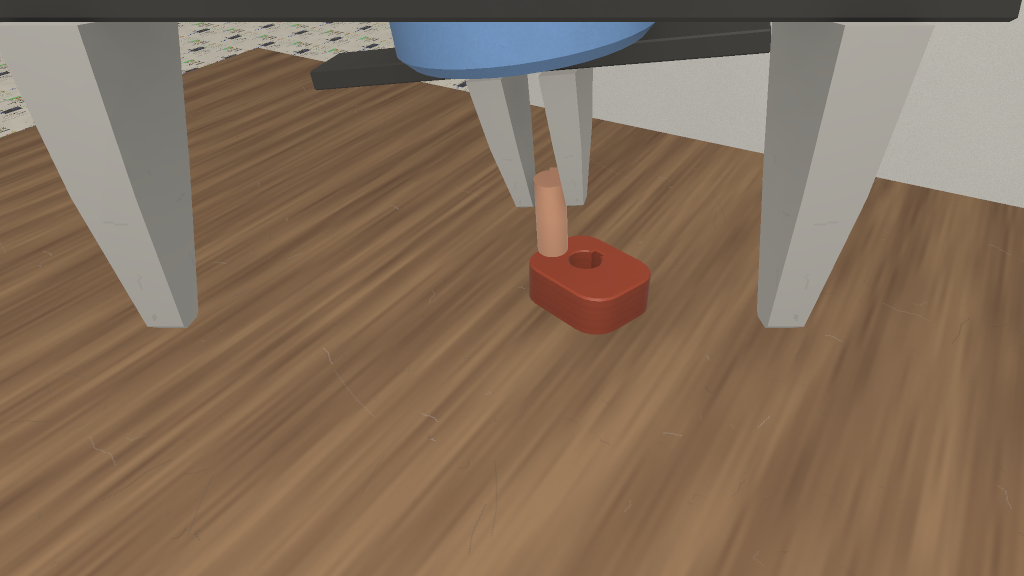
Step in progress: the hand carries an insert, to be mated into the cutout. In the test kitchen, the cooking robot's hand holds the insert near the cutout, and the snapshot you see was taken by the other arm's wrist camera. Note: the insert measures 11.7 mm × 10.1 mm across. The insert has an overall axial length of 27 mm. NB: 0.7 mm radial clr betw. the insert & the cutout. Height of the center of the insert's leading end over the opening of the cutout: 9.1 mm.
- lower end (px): (552, 248)
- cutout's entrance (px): (585, 259)
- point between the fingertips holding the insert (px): (551, 203)
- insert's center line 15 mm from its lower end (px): (551, 210)
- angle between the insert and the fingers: 11 degrees
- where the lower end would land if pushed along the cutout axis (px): (552, 271)

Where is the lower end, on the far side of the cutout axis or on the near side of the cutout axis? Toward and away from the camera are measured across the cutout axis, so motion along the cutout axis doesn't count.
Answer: near side

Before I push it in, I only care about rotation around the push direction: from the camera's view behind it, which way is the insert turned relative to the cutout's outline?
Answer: Counterclockwise

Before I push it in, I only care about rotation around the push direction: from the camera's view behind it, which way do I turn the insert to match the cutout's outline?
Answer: Clockwise

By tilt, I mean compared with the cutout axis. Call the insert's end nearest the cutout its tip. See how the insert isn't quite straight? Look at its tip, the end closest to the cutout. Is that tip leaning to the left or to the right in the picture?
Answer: Right

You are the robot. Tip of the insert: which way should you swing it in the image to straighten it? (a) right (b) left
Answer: b

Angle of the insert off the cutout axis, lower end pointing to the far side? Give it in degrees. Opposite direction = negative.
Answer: 6

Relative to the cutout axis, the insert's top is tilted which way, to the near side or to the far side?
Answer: near side
